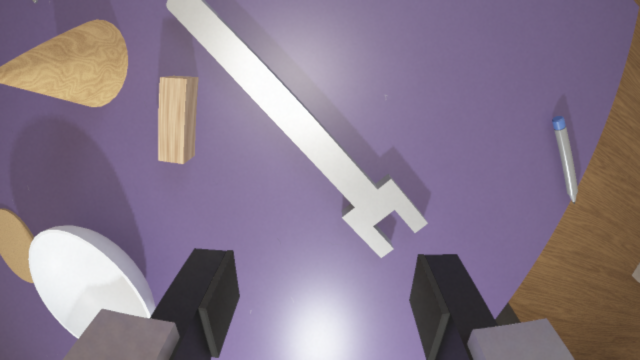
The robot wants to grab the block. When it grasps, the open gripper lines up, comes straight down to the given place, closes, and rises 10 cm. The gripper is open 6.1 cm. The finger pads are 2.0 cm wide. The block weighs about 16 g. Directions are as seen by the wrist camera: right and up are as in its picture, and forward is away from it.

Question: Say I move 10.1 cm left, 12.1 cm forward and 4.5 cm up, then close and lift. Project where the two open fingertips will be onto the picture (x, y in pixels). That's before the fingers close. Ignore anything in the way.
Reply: [150, 163] and [223, 164]

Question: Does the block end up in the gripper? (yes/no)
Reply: yes

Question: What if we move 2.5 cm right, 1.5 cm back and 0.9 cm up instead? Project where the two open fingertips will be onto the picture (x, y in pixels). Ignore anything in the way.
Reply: [308, 262] and [500, 258]

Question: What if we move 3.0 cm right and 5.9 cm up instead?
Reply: [322, 102] and [489, 111]

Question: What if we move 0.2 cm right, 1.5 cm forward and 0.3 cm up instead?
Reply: [252, 255] and [408, 258]

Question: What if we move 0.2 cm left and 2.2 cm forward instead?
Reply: [245, 259] and [394, 263]

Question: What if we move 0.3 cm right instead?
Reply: [245, 274] and [421, 277]

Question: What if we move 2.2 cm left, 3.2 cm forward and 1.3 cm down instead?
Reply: [208, 280] and [342, 287]
